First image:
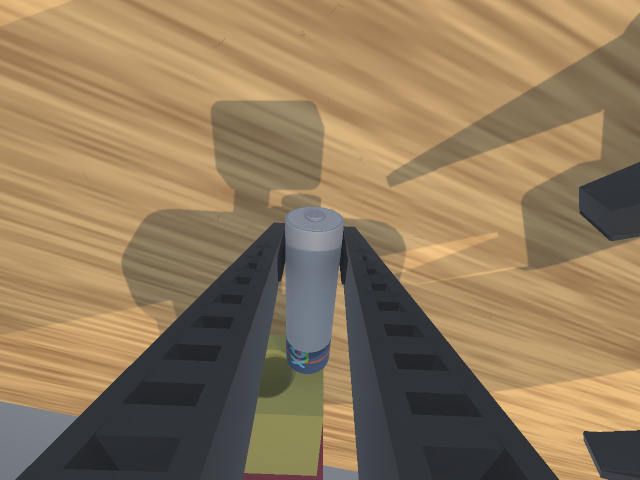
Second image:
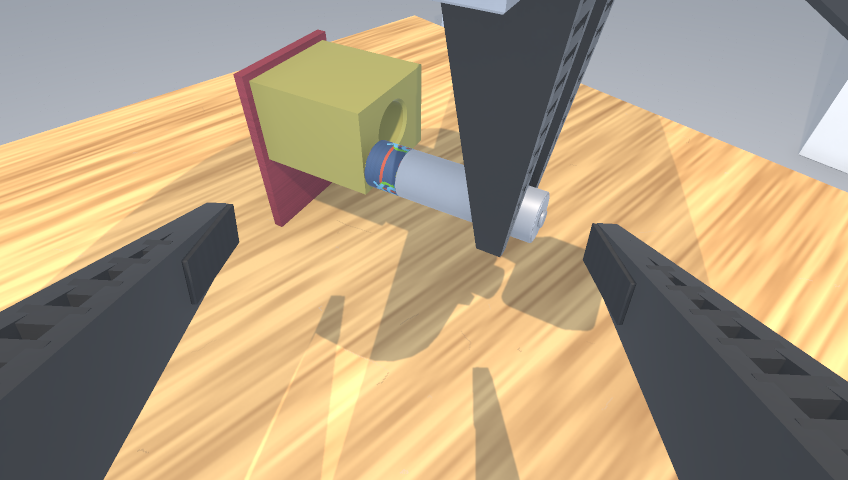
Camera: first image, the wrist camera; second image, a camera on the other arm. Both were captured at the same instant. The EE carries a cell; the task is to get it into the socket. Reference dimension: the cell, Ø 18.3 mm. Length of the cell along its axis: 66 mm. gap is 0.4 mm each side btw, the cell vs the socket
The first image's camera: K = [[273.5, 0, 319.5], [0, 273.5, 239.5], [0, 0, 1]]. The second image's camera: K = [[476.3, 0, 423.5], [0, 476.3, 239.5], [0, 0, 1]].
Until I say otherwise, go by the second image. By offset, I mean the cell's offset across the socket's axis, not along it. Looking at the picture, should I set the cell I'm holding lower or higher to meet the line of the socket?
higher
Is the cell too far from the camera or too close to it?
Too close to the camera, by 7.5 mm.
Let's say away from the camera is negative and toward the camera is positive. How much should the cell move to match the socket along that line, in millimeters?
-7.5 mm
